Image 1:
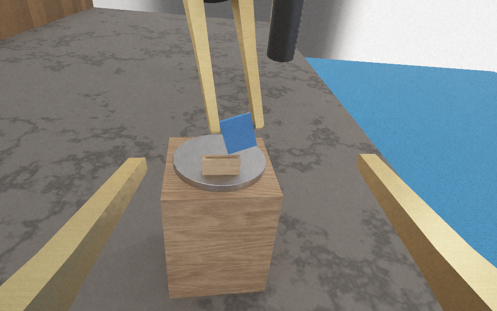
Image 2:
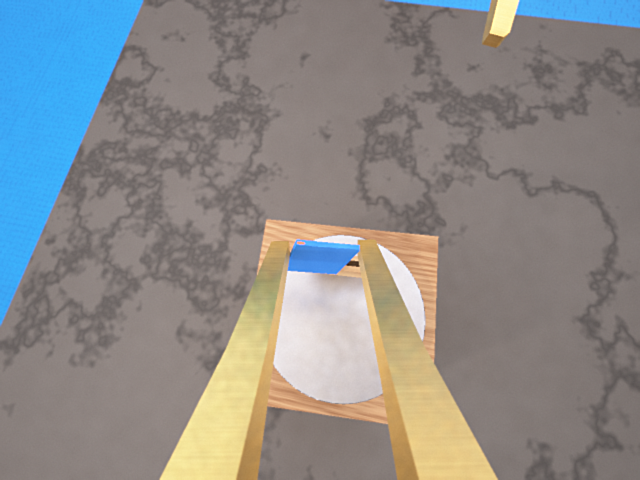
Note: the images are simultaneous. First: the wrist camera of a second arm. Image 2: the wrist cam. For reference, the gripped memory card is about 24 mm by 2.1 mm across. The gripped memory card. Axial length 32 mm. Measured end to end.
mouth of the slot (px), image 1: (221, 157)
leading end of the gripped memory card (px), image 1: (242, 149)
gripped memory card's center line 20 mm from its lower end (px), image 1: (237, 129)
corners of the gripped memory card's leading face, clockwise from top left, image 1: (227, 153), (256, 144), (257, 145), (228, 154)
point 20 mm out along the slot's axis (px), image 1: (222, 134)
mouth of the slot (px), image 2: (348, 263)
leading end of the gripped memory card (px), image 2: (310, 270)
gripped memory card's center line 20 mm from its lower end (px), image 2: (321, 255)
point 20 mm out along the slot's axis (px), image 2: (350, 252)
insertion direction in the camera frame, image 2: [0.05, 0.27, 0.96]
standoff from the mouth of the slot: 3.6 mm
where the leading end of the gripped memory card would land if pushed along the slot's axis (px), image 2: (310, 271)
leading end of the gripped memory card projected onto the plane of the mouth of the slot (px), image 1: (242, 153)
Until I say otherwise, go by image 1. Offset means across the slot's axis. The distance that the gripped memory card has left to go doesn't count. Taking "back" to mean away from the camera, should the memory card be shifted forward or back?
forward
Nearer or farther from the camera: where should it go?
nearer
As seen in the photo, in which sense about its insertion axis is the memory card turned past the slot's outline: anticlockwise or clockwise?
anticlockwise
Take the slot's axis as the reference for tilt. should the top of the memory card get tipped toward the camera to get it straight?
no
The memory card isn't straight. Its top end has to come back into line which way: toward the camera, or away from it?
away
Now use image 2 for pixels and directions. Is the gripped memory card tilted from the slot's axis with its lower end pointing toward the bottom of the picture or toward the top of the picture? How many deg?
6° down
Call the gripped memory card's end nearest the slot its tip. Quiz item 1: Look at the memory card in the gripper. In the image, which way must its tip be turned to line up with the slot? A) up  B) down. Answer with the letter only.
A
